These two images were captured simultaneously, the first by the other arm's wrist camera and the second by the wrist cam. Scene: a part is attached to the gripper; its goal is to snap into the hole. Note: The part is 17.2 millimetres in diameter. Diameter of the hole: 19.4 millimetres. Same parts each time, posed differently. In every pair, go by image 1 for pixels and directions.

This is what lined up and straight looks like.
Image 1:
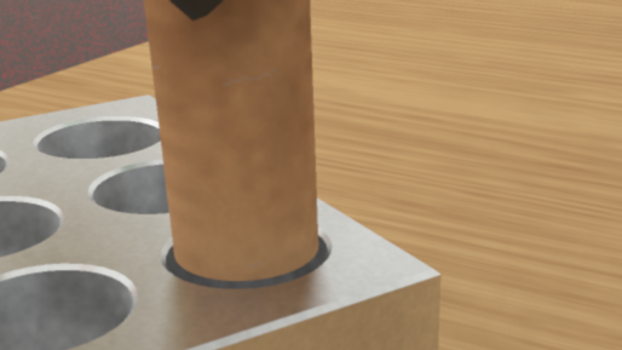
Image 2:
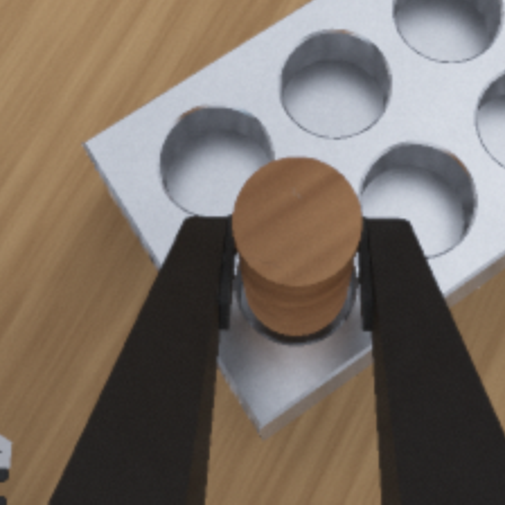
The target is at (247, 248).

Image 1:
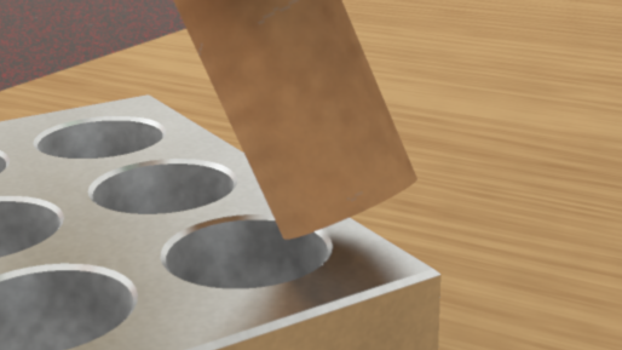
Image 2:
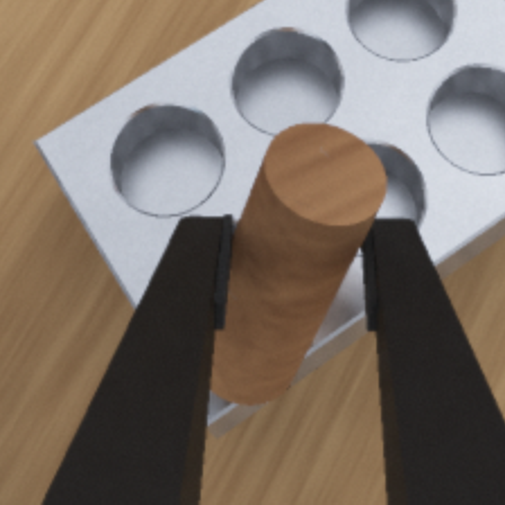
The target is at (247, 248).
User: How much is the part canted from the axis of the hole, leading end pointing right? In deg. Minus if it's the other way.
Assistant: 22
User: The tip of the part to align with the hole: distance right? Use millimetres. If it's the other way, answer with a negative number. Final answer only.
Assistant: -12.4
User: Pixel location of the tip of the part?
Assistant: (350, 207)
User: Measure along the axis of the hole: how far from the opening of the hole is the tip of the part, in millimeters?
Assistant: 5.1 mm
